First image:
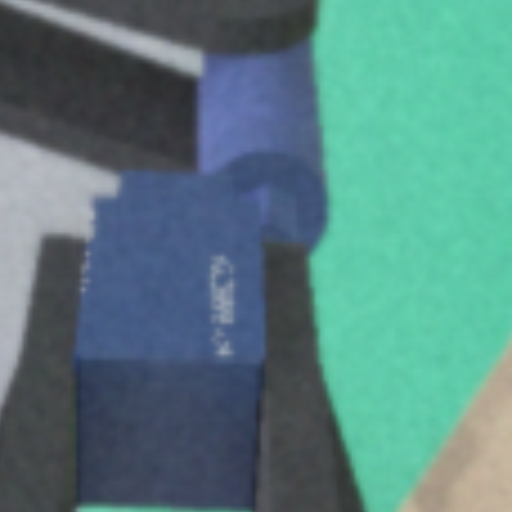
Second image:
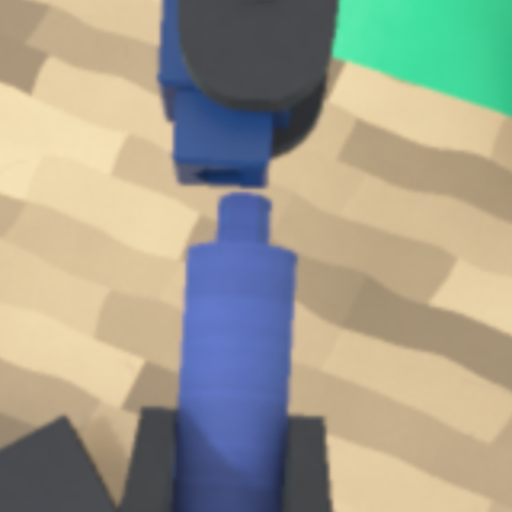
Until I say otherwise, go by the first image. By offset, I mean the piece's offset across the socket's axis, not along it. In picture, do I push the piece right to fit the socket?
No
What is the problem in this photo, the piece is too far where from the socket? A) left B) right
B
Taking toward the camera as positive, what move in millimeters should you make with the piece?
2.4 mm
